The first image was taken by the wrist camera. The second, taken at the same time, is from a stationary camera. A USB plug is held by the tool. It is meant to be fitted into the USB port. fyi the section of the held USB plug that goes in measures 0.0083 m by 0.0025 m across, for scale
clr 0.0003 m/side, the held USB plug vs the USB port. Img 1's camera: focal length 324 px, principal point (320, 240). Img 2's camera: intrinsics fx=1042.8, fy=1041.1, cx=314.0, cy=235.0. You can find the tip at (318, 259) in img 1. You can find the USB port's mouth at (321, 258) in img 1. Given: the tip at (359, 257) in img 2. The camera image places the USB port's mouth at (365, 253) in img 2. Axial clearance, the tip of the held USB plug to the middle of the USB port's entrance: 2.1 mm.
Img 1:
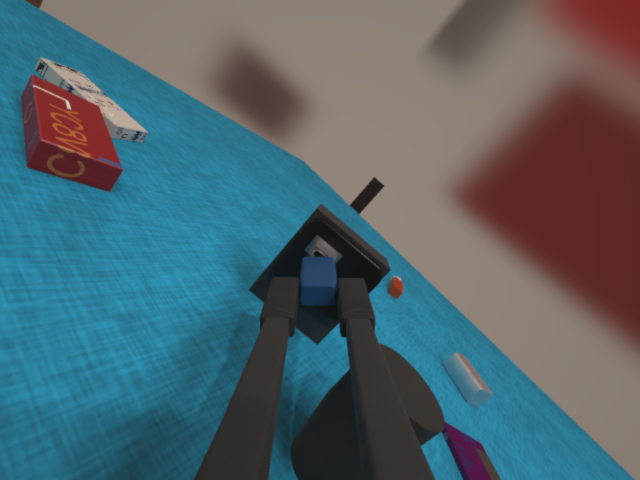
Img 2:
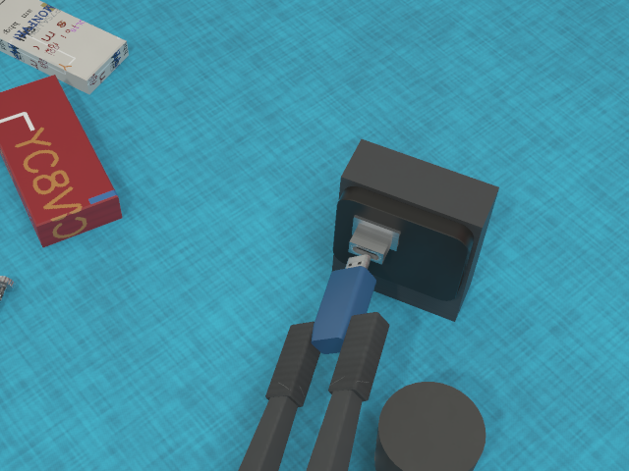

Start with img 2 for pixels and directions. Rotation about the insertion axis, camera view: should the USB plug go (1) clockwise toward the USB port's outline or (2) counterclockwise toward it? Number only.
1

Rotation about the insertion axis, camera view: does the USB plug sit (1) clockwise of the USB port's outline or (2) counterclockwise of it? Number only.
2

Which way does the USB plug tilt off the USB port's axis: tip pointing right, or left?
Left

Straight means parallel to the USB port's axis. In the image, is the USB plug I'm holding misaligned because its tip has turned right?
No
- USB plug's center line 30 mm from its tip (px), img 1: (318, 291)
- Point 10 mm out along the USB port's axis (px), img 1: (319, 265)
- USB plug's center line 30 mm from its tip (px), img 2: (334, 337)
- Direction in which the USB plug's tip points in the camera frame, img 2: [0.28, -0.77, 0.57]
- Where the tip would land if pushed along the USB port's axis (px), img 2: (362, 252)
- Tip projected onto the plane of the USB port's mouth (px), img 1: (319, 257)
